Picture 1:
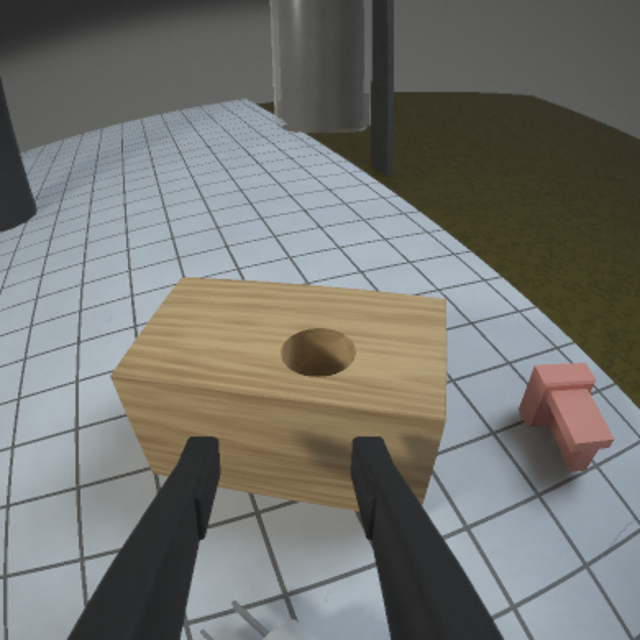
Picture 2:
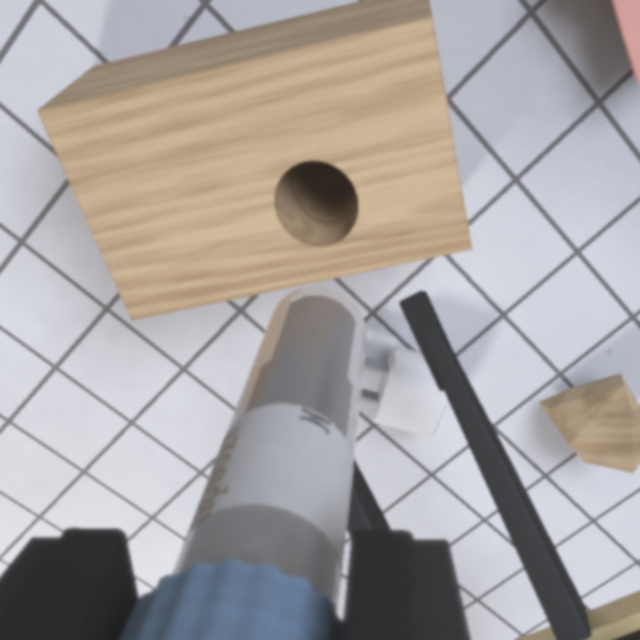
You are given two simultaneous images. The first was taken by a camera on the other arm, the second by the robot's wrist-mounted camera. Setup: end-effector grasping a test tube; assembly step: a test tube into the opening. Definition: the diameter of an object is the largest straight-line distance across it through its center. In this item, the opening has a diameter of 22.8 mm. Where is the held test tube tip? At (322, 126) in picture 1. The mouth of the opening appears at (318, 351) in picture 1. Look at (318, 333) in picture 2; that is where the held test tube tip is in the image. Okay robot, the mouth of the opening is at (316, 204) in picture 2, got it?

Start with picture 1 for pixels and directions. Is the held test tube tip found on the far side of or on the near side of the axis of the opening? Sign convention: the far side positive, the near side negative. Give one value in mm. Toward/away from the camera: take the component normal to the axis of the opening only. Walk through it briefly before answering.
Picture 1: tip at (322, 126), opening at (318, 351)
Picture 2: tip at (318, 333), opening at (316, 204)
Let g be the gap along the axis, d the offset away from picture 1's camera, and s the offset to the right in picture 1
s ≈ 3.1 mm
In picture 1 it looks 48.9 mm out along the axis: 0.76 g + 0.64 d - 0.01 s = 48.9
In picture 2 it looks 24.5 mm out along the axis: 0.33 g - 0.73 d - 0.6 s = 24.5
Solving: g = 68.7 mm, d = -5.1 mm
=> -5.1
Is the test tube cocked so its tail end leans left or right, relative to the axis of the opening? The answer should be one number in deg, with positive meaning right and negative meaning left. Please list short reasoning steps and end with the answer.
Tip at (322, 126)
20 mm back along its center line: (321, 38)
If it were straight, that would be at (318, 38)
The difference has a component of 3.2 px right
At about 4.92 px/mm, that's 3.2 / 4.92 = 0.7 mm
Its tail end leans asin(0.7 / 20) = 2° that way, so its tip points left
=> +2
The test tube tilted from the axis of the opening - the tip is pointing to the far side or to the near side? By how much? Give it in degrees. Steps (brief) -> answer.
If it were straight, the test tube would be seen about 76° from end-on
It's seen about 82° from end-on
Its tail end leans 82 - 76 = 6° to the far side, so its tip points to the near side
=> 6° to the near side
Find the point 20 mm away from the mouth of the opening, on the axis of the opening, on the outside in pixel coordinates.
(316, 296)
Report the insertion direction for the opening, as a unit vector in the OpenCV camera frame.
[0.07, 0.70, 0.71]
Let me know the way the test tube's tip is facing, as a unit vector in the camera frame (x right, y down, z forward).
[0.03, 0.77, 0.64]
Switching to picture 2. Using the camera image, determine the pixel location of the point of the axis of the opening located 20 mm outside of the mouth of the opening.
(310, 231)
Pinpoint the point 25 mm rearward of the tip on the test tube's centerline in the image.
(306, 381)
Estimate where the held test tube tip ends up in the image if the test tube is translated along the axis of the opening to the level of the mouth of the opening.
(336, 218)
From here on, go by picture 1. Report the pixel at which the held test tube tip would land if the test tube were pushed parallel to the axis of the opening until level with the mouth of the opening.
(329, 363)
